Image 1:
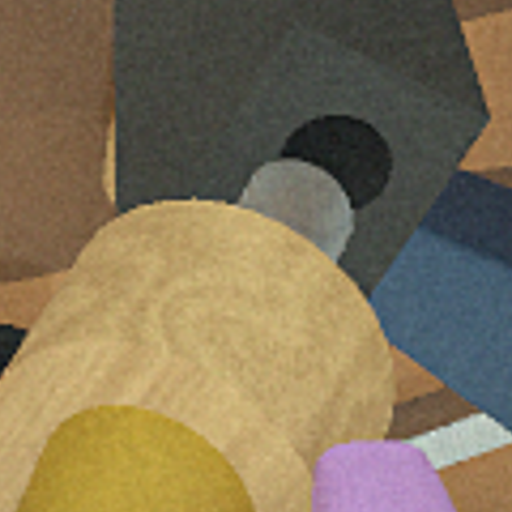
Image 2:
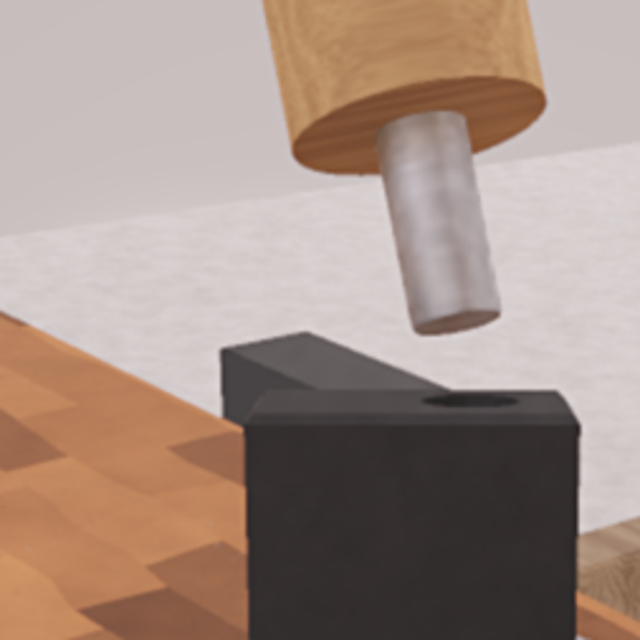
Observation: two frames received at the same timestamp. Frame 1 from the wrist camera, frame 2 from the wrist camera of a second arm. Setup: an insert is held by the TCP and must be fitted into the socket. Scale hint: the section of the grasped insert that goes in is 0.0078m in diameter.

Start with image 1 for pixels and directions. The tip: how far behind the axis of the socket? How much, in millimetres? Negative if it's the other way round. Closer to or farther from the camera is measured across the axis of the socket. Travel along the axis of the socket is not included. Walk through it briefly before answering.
Image 1: tip at [300, 206], socket at [335, 165]
Image 2: tip at [457, 323], socket at [470, 400]
Let g be the gap along the axis, d the offset away from image 1's camera, and s the offset to the right in image 1
s ≈ -3.0 mm
In image 1 it looks 2.4 mm out along the axis: 0.54 g + 0.84 d + 0.01 s = 2.4
In image 2 it looks 6.4 mm out along the axis: 0.99 g - 0.09 d - 0.1 s = 6.4
Solving: g = 6.1 mm, d = -1.0 mm
Answer: -1.0
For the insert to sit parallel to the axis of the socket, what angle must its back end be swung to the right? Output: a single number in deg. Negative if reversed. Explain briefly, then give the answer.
Tip at [300, 206]
30 mm back along its center line: [154, 491]
If it were straight, that would be at [348, 510]
The difference has a component of 189.3 px to the left
At about 17.42 px/mm, that's 189.3 / 17.42 = 10.9 mm
Its back end leans asin(10.9 / 30) = 21° that way, so its tip points to the right
Answer: 21
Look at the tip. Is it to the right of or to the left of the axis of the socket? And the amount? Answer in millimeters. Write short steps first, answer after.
Tip at [300, 206], socket at [335, 165]
Gap along the axis ≈ 6.0 mm
Pushed straight in, it lands at [292, 158]
Its miss has a component of 41.0 px to the left
Scale that way ≈ 13.78 px/mm
Offset = 41.0 / 13.78 = 3.0 mm
Answer: 3.0 mm left
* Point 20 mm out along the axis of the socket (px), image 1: [368, 339]
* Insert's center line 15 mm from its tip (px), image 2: [423, 148]
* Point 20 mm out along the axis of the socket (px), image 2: [472, 149]
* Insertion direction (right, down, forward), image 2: [0.00, 0.96, 0.28]
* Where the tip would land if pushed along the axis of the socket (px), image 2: [457, 396]
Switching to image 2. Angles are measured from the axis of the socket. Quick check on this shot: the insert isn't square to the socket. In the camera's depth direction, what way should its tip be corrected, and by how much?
Away from the camera, 18°
